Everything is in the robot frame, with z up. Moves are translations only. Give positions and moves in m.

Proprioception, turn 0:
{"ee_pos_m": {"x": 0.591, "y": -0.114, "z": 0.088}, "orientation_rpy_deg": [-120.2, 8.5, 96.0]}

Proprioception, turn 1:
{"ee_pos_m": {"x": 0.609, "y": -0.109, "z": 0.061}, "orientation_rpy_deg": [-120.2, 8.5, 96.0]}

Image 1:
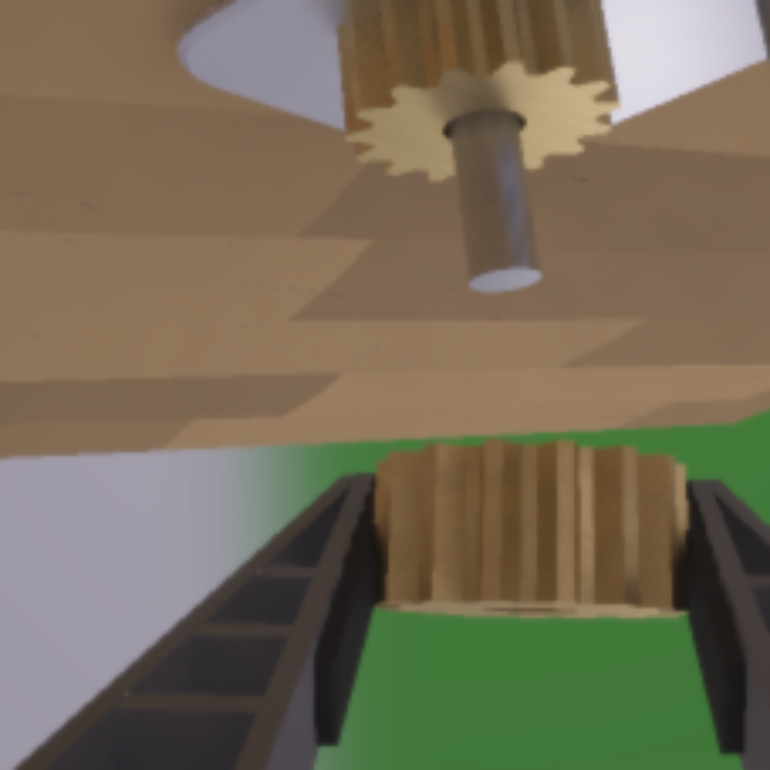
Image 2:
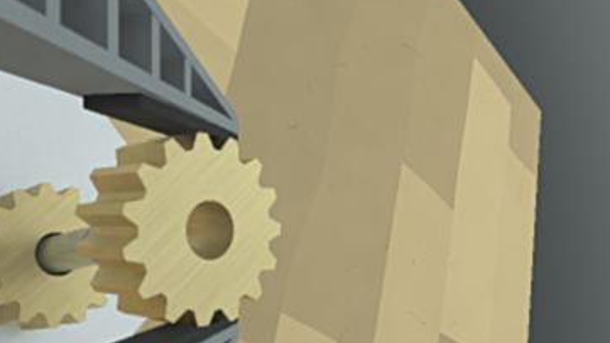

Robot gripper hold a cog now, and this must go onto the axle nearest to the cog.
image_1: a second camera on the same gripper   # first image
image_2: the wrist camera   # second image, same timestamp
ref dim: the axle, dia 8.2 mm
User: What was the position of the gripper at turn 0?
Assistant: {"x": 0.591, "y": -0.114, "z": 0.088}

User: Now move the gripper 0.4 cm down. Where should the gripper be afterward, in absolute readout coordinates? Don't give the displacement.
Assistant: {"x": 0.609, "y": -0.109, "z": 0.057}
